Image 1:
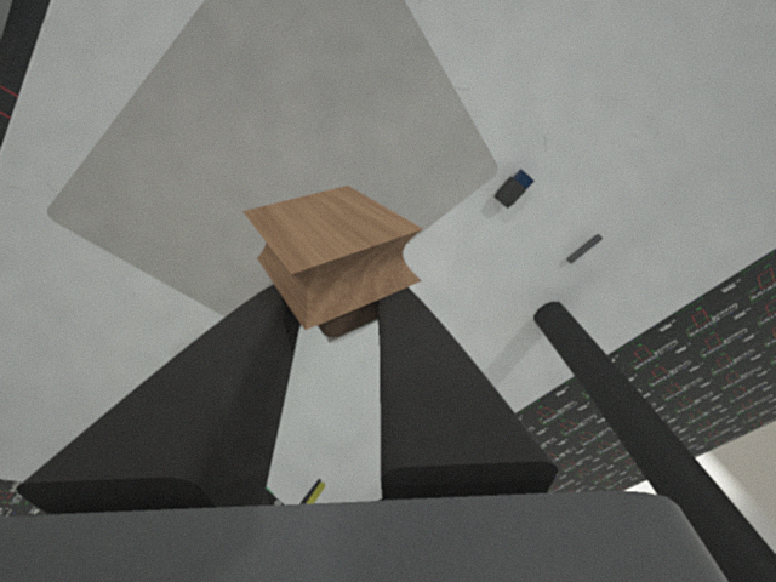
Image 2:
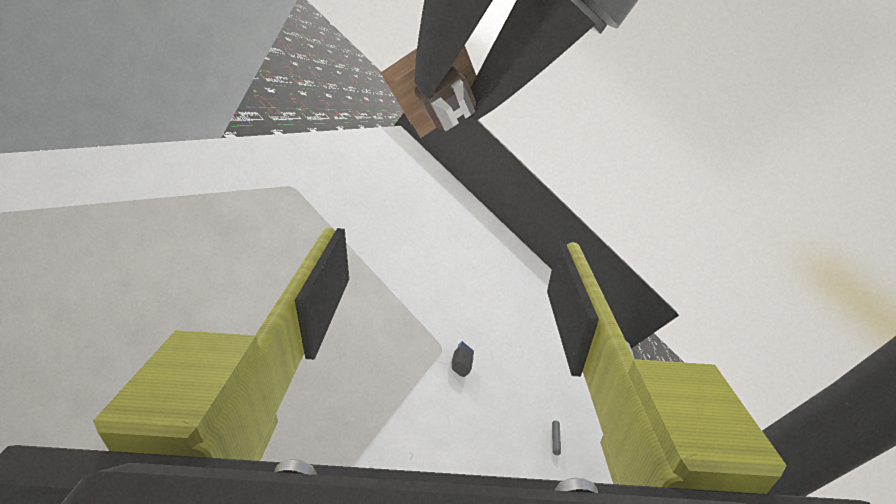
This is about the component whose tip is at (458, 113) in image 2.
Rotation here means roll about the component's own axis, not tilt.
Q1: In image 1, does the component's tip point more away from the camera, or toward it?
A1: away
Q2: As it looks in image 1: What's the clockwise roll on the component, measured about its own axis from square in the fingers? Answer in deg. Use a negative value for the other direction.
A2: -31
